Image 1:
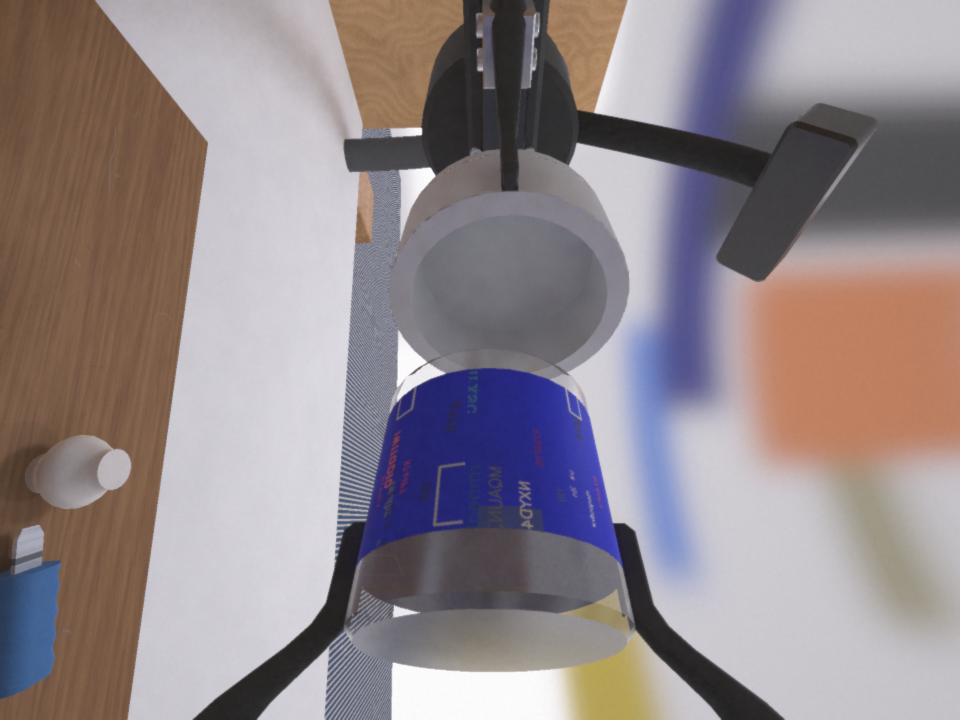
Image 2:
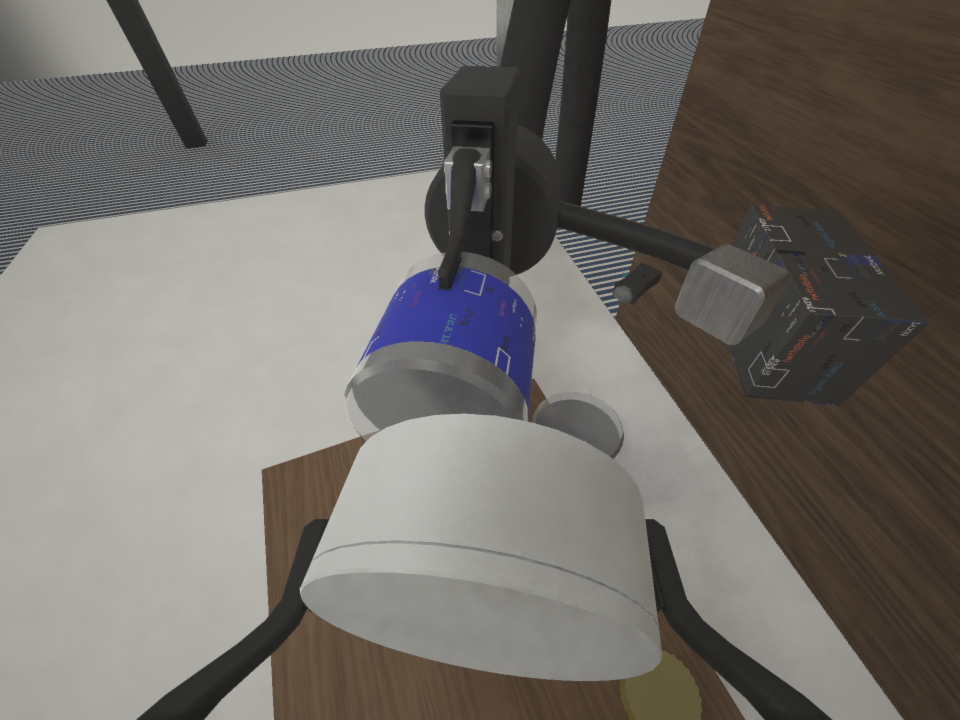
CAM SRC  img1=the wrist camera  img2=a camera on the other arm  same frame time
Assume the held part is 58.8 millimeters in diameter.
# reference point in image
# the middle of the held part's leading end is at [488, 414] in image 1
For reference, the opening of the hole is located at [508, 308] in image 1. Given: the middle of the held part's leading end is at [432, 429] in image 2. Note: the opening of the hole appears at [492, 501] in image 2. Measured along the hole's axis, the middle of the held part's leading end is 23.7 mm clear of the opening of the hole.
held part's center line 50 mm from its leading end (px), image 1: [489, 592]
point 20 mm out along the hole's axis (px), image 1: [510, 352]
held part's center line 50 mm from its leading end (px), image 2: [462, 328]
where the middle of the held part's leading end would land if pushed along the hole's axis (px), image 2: [412, 499]
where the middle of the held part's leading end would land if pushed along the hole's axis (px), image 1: [488, 359]
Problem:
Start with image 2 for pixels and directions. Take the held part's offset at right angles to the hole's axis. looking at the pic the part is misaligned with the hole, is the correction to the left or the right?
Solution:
to the right
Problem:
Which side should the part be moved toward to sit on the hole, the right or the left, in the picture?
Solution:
right
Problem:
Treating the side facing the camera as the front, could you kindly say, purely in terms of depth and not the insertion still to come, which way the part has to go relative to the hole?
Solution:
Toward the front
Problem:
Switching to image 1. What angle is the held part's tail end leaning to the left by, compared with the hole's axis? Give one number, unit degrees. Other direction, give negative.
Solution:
0.0
